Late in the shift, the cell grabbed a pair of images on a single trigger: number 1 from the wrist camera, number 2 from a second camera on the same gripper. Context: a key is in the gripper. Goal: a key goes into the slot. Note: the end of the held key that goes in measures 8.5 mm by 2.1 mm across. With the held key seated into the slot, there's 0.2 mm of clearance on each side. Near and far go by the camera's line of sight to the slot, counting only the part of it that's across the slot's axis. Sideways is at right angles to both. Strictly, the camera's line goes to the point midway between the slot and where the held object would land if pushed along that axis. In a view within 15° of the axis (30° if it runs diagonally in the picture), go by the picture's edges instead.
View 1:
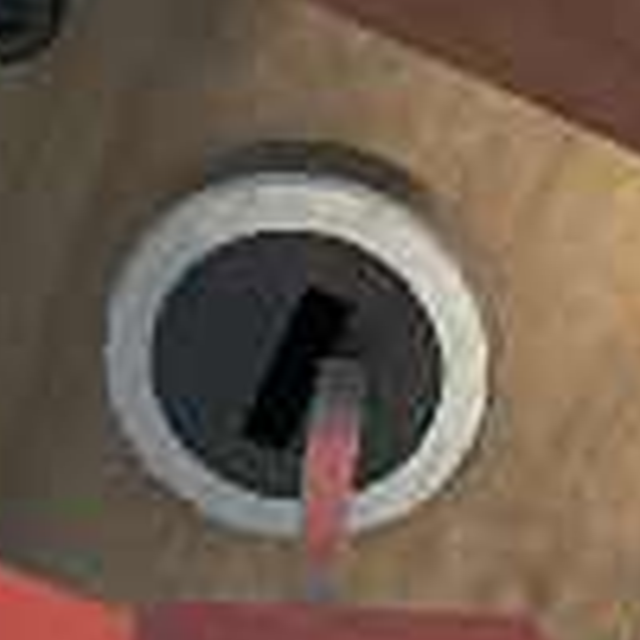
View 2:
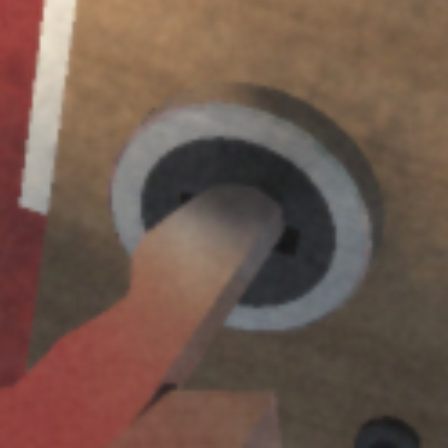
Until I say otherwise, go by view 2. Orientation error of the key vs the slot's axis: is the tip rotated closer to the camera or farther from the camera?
Farther

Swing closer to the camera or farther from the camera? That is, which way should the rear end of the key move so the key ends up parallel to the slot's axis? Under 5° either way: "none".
none

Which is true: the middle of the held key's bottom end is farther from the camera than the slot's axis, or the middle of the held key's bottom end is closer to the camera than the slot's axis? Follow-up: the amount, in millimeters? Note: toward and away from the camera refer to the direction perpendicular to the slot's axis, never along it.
Closer, 2.0 mm

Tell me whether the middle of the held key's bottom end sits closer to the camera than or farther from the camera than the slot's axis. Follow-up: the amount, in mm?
Closer, 2.0 mm

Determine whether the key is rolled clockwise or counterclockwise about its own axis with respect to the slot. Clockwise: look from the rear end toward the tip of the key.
Counterclockwise

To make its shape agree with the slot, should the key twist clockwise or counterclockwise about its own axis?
Clockwise

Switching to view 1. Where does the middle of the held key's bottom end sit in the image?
[342, 383]

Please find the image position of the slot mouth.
[295, 371]

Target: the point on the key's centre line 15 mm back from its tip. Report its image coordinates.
[318, 555]

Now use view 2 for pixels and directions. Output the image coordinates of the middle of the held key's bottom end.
[236, 198]

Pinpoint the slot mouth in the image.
[238, 224]

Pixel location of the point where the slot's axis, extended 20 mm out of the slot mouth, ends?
[139, 369]

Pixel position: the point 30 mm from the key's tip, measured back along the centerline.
[78, 412]

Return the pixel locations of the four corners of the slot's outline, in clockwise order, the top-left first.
[181, 191], [300, 230], [294, 257], [176, 219]

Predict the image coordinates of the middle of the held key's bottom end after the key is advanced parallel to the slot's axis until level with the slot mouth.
[237, 196]

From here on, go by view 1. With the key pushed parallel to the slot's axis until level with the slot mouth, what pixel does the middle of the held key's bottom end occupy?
[342, 381]
